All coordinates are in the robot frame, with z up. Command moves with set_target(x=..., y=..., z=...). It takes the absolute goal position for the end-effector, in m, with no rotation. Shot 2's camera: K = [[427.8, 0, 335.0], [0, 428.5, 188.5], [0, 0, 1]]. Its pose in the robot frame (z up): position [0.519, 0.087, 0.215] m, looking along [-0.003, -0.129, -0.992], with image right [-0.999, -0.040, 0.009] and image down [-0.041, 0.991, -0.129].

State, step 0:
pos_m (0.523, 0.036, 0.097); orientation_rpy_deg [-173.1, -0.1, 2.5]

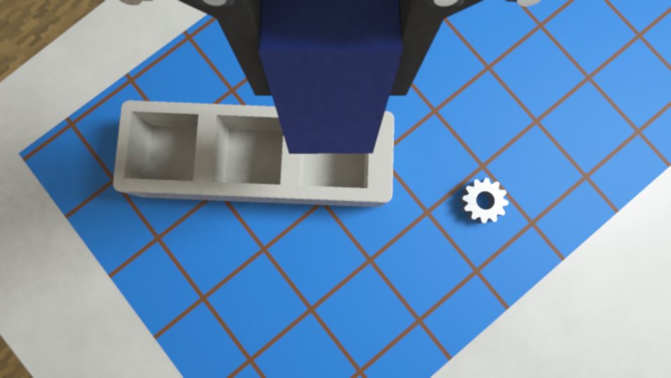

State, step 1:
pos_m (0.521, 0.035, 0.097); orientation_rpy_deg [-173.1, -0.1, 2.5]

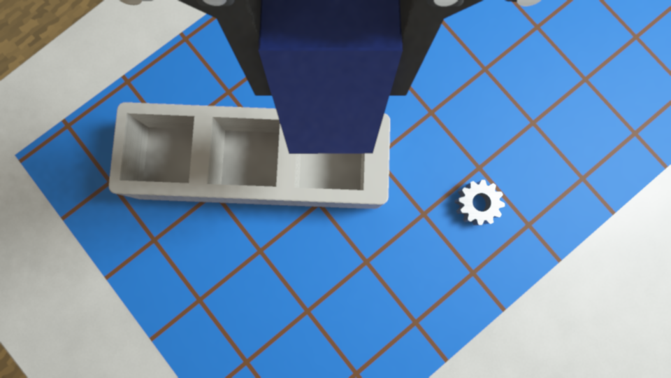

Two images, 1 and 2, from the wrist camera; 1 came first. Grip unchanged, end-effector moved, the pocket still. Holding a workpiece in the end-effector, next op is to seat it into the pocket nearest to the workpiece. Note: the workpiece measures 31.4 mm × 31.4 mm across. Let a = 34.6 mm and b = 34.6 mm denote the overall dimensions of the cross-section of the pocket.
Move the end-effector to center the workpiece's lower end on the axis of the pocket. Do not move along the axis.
set_target(x=0.521, y=0.039, z=0.097)
